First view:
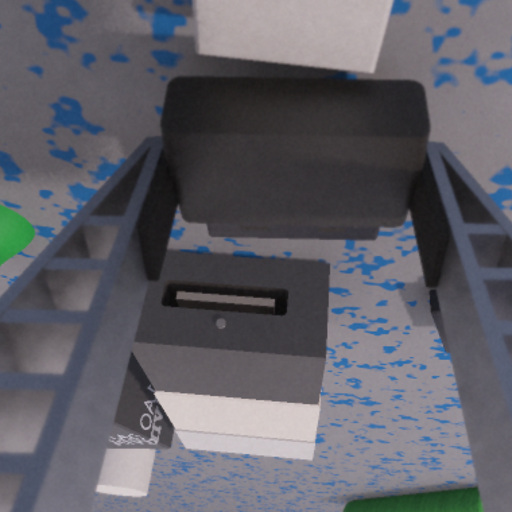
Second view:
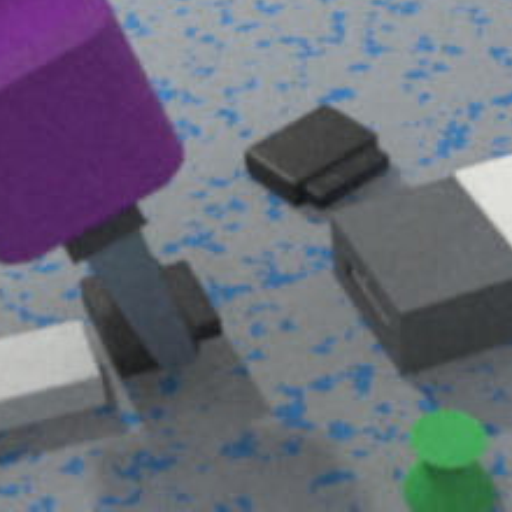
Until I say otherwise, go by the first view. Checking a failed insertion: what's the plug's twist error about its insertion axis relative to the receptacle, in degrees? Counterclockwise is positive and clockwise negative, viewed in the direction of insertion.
3°
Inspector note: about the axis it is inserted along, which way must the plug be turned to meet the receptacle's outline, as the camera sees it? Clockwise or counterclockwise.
clockwise
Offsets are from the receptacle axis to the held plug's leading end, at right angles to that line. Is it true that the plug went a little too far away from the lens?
No
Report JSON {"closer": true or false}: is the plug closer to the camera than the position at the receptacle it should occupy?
{"closer": true}
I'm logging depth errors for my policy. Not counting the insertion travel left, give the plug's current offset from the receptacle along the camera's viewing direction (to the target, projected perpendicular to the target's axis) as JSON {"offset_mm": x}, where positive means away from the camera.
{"offset_mm": -5.9}
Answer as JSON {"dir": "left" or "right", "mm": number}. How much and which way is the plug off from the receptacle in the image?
{"dir": "right", "mm": 13.6}
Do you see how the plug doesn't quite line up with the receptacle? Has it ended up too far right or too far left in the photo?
It's ended up too far right.
